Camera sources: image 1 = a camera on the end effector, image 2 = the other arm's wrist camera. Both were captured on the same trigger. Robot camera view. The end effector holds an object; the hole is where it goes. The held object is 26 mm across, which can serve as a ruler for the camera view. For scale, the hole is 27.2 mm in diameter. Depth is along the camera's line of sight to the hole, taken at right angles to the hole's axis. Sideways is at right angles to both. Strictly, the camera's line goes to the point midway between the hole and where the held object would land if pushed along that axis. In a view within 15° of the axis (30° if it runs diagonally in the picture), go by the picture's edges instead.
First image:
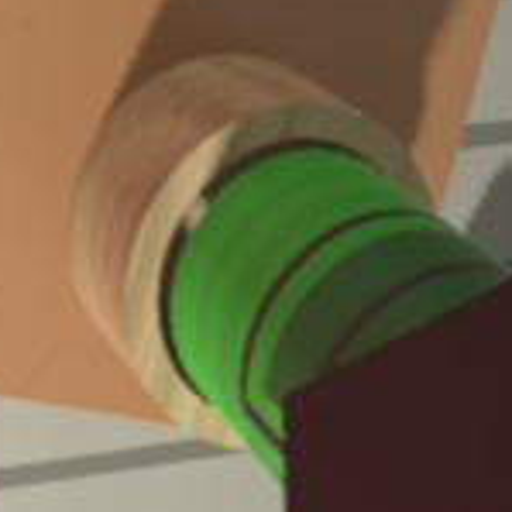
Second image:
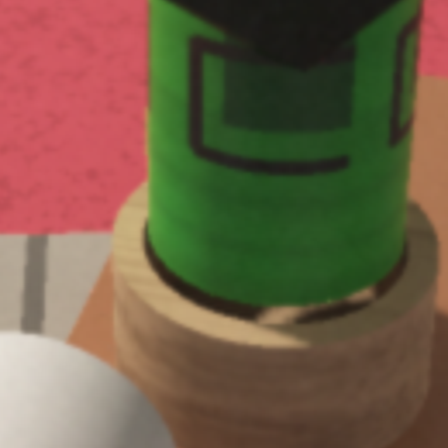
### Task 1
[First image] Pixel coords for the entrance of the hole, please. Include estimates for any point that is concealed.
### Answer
(289, 283)

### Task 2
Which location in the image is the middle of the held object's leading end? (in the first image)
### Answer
(297, 289)

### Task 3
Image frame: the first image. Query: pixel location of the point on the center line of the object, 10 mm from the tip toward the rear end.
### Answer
(346, 334)

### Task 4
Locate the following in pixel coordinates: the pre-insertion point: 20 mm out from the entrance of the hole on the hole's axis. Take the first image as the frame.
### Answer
(390, 379)

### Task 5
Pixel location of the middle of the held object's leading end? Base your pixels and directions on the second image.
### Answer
(274, 227)

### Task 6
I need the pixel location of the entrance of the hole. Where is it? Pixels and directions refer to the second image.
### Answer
(274, 238)

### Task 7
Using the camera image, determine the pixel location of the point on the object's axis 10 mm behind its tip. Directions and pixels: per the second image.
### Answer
(278, 145)

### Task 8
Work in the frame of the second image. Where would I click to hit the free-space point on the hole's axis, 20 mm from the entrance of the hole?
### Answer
(279, 69)

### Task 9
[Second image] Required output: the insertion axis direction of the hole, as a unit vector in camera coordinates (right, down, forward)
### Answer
[0.03, 0.89, 0.45]

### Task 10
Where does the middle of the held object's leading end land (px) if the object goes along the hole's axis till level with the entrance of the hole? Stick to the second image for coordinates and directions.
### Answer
(274, 239)

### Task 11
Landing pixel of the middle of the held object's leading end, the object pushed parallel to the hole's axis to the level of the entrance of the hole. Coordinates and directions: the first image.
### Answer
(290, 282)
